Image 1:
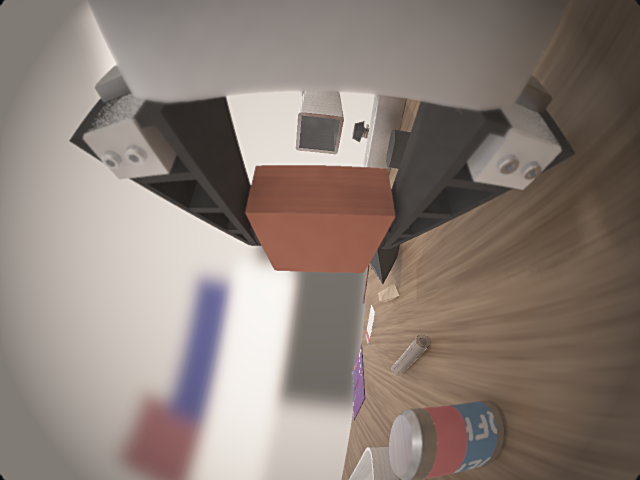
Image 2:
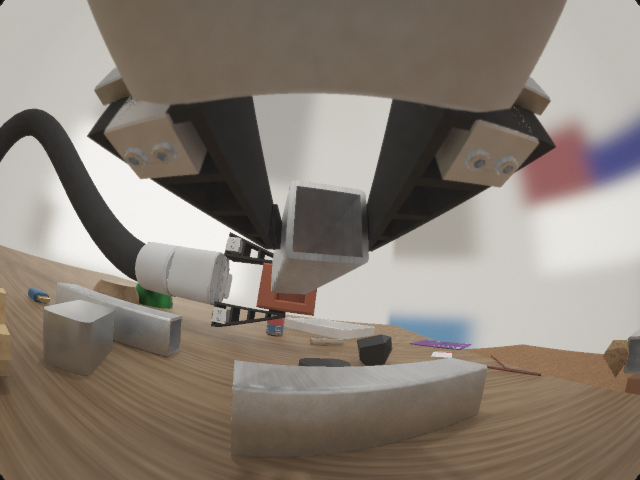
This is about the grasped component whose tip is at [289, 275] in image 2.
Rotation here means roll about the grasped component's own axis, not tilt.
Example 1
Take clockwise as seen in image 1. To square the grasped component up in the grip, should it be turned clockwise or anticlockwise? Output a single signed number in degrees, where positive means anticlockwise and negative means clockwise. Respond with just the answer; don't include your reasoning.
0
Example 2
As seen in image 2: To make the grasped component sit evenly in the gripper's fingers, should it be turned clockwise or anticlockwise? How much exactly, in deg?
0°
